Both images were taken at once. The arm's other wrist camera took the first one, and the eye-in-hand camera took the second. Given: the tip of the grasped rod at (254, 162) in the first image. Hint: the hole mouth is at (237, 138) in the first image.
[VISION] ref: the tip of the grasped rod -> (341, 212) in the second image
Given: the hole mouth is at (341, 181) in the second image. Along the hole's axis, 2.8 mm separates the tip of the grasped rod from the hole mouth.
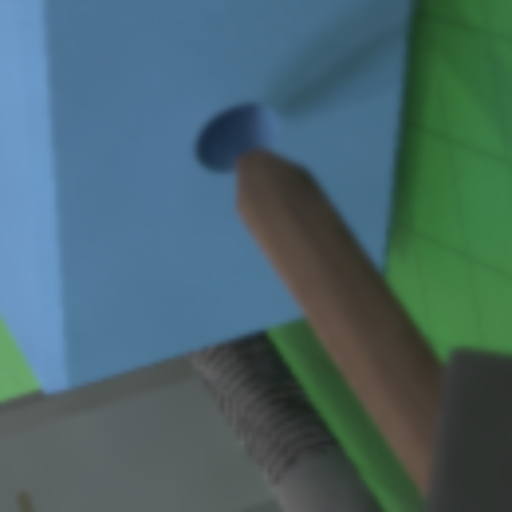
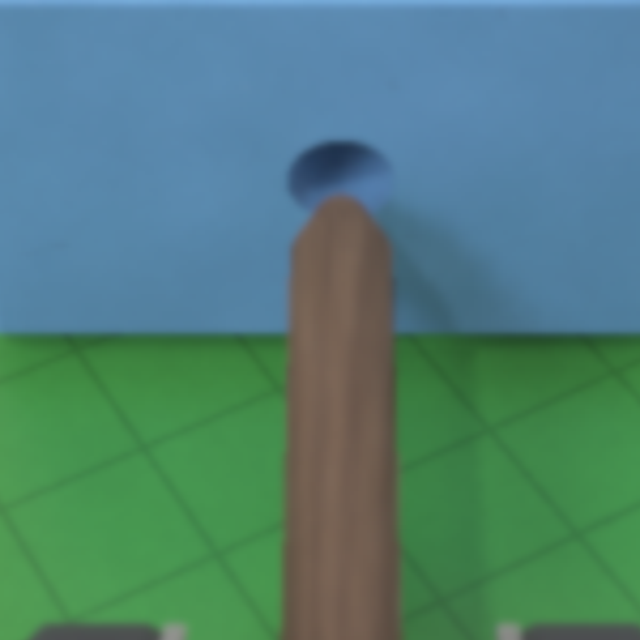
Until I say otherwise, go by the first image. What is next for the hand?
It's lined up and straight, so guide it straight in.

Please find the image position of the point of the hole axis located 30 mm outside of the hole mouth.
(432, 425)

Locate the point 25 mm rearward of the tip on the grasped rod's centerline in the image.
(416, 402)

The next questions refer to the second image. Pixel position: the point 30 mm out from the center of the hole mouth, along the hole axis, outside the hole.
(341, 575)

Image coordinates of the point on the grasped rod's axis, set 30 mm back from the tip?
(341, 620)

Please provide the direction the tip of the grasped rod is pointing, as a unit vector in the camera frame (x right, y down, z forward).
[0.00, -0.67, 0.74]

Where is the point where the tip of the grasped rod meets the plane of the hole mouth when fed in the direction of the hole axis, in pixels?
(341, 181)

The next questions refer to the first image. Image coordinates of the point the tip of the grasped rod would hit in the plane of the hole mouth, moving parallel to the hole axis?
(237, 138)
